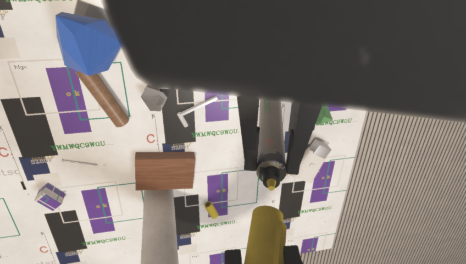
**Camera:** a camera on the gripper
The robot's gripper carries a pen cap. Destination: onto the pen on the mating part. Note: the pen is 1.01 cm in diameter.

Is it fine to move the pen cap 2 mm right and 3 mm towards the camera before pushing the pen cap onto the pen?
Not yet. Tilt the pen cap's back end 5.9° right and 10.7° towards the camera, pivoting on its leading end. Then make that move, and push it straight on.
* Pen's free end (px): (271, 188)
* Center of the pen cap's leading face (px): (267, 214)
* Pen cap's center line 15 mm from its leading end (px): (264, 243)
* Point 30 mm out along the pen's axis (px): (271, 234)
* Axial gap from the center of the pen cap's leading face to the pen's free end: 15 mm
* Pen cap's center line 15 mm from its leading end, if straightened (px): (267, 239)
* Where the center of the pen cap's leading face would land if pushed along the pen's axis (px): (267, 193)
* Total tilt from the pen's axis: 12.2°
